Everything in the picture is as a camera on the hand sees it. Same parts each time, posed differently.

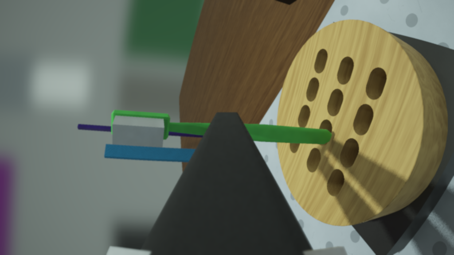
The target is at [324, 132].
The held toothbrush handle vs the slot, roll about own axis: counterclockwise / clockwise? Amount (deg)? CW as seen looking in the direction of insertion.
Counterclockwise, 1°
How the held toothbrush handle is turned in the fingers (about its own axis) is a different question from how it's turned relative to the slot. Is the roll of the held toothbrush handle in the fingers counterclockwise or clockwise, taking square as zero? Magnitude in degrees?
Clockwise, 2°
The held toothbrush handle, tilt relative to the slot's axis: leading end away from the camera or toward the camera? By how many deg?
0°
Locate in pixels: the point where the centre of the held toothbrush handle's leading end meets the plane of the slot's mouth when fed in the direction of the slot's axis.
[331, 137]
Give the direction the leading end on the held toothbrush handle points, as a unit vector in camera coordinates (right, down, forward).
[0.94, 0.07, 0.33]
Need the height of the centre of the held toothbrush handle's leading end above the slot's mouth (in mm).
2.1 mm

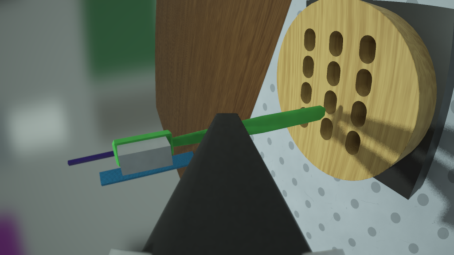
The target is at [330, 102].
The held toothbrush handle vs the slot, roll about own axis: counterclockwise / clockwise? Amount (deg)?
0°
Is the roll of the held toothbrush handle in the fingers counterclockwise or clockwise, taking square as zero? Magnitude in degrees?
0°
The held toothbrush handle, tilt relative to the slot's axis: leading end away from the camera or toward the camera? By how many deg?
0°
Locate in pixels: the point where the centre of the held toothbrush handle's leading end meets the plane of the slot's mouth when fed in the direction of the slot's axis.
[342, 107]
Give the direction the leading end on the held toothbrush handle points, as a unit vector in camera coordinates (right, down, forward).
[0.90, -0.17, 0.40]
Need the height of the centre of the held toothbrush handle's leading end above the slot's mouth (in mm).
19.3 mm

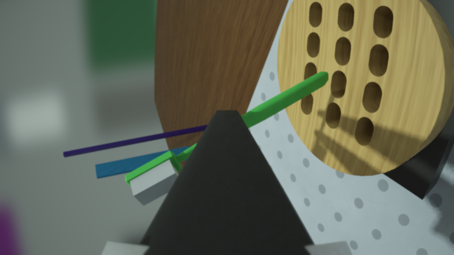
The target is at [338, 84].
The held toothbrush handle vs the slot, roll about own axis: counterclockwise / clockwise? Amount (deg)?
Clockwise, 10°
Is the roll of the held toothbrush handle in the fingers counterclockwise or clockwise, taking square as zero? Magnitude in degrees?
Clockwise, 12°
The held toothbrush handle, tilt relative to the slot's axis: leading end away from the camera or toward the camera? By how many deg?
Toward, 9°
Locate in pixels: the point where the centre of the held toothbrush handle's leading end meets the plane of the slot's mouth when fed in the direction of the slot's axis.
[339, 75]
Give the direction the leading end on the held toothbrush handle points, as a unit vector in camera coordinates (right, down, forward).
[0.86, -0.48, 0.19]
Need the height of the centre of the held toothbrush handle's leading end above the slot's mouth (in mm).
11.7 mm

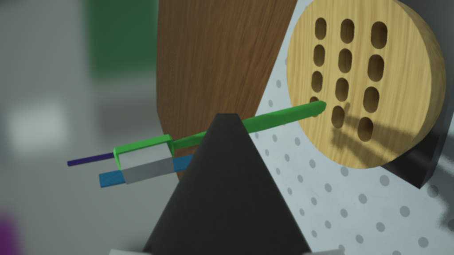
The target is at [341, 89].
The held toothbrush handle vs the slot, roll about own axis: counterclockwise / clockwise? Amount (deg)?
Clockwise, 15°
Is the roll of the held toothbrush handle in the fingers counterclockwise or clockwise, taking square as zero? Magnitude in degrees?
Clockwise, 14°
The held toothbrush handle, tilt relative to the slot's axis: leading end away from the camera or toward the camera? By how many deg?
Toward, 1°
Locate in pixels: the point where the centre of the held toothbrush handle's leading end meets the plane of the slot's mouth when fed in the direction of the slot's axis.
[349, 101]
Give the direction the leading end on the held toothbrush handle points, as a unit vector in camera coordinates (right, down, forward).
[0.90, -0.23, 0.37]
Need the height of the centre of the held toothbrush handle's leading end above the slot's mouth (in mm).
26.8 mm

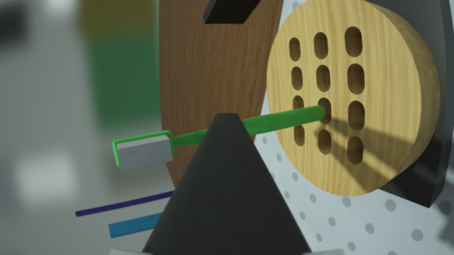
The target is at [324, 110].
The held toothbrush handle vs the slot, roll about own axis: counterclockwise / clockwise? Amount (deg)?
0°
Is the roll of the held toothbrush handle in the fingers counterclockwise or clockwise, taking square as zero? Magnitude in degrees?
Counterclockwise, 12°
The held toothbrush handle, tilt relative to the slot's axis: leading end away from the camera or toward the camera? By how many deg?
0°
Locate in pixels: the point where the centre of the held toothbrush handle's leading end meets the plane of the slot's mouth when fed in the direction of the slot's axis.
[326, 111]
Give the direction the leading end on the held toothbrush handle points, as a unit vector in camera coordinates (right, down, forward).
[0.90, -0.17, 0.40]
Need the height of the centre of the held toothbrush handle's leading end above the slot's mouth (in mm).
3.0 mm

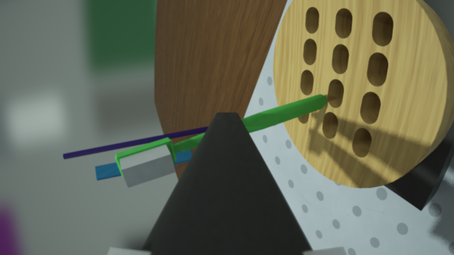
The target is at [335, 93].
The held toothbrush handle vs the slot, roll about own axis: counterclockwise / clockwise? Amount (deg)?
Counterclockwise, 1°
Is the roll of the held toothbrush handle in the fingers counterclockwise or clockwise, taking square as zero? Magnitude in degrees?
0°
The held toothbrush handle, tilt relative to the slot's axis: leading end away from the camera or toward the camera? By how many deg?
Toward, 3°
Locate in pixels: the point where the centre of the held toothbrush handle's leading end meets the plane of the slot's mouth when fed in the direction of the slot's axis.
[326, 99]
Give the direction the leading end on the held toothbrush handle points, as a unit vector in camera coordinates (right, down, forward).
[0.90, -0.28, 0.34]
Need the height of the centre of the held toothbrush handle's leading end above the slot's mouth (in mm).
1.3 mm

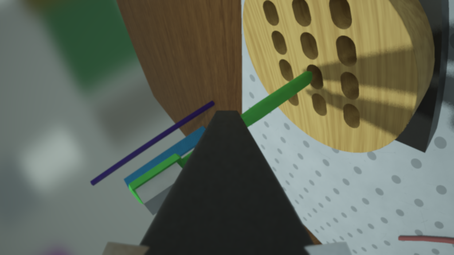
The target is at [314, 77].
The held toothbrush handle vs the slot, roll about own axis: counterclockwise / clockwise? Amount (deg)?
Clockwise, 10°
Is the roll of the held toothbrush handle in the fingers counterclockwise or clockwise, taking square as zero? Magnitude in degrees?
Clockwise, 7°
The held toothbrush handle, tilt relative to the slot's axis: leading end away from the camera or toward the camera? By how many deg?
Away, 5°
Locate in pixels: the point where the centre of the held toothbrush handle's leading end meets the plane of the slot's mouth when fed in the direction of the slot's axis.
[311, 75]
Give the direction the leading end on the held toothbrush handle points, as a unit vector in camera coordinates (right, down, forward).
[0.76, -0.51, 0.39]
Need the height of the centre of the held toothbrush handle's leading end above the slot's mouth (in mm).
0.4 mm

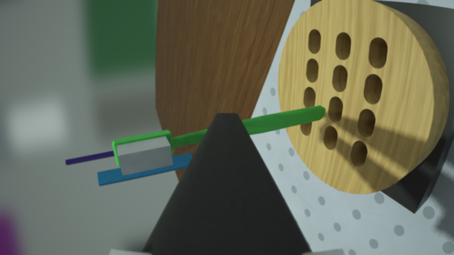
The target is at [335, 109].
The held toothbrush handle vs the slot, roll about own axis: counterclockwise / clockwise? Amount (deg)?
0°
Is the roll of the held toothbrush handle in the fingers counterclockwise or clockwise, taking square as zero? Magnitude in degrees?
0°
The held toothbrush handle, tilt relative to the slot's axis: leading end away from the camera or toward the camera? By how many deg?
0°
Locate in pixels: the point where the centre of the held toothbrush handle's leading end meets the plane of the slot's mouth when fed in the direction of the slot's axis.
[335, 109]
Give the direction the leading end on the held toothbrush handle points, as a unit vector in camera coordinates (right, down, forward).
[0.90, -0.17, 0.40]
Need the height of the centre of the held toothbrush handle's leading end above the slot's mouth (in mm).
11.5 mm
